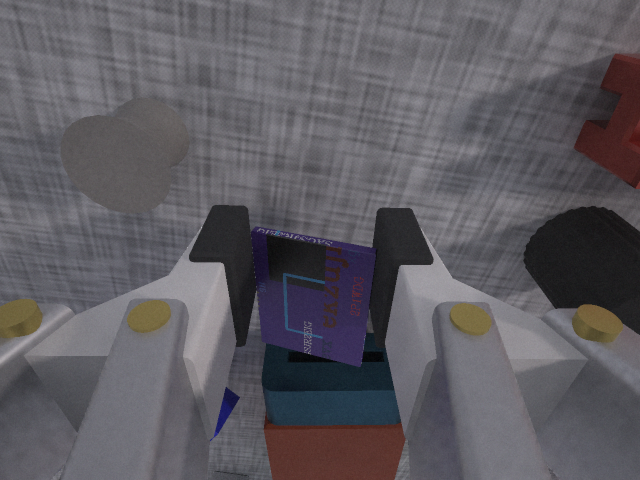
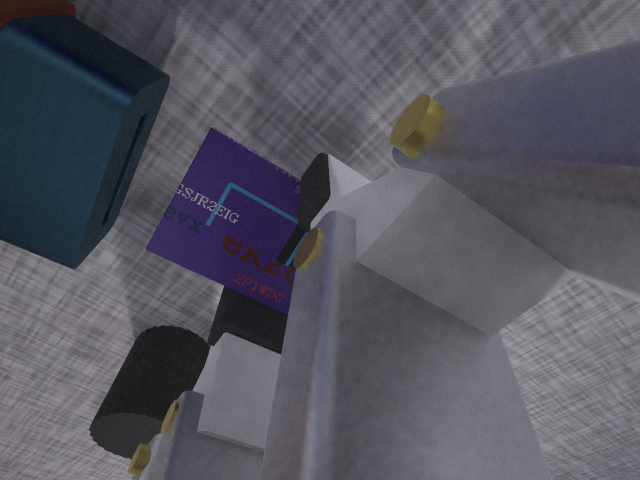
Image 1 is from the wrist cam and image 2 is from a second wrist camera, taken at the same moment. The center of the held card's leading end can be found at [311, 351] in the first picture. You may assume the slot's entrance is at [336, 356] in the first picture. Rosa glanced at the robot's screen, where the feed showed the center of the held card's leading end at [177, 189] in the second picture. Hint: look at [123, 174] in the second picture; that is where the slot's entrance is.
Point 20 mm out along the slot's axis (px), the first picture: [338, 302]
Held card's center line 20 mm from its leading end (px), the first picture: [311, 287]
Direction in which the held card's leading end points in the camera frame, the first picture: [-0.02, 0.82, 0.57]
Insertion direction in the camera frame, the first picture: [0.00, 0.81, 0.58]
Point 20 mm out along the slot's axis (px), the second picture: [224, 225]
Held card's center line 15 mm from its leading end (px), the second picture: [256, 231]
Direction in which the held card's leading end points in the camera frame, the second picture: [-0.83, -0.46, -0.33]
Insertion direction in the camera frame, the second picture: [-0.84, -0.45, -0.31]
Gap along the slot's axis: 10.0 mm
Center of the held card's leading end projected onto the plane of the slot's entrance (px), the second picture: [118, 158]
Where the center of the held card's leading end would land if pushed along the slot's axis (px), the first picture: [311, 376]

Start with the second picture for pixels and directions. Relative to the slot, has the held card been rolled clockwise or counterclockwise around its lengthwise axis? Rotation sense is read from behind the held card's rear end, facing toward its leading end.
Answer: Clockwise

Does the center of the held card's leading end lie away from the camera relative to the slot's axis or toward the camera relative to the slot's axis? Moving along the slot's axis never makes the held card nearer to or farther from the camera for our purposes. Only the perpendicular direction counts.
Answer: Toward

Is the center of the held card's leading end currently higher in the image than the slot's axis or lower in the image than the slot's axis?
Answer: Higher

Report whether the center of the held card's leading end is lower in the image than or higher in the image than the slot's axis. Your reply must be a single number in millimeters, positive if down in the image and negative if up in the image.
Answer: -2.0

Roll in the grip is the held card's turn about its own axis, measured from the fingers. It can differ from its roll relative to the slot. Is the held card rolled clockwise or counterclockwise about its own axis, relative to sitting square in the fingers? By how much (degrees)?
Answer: 16.8° clockwise

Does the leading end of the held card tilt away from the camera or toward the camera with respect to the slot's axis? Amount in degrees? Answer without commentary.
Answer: 1.4° toward

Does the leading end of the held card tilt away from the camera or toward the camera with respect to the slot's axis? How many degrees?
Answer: 1.4° toward

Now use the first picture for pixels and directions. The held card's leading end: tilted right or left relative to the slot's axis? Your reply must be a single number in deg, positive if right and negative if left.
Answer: -1.3
